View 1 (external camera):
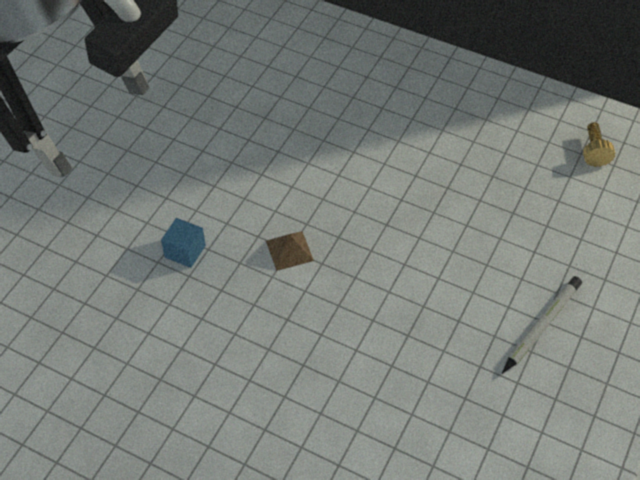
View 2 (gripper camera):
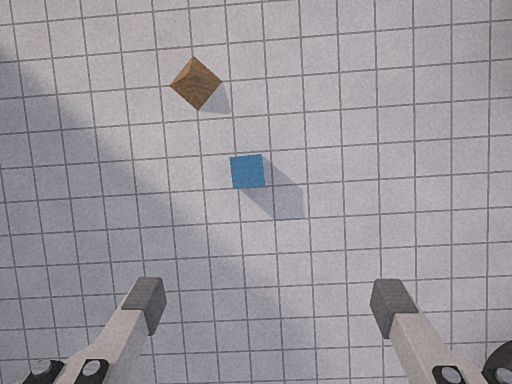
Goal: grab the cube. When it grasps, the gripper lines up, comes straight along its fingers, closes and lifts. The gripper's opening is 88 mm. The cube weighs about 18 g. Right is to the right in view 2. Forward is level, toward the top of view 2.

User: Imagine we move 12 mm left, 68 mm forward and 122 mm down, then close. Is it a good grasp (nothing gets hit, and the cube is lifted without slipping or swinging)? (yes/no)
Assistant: no
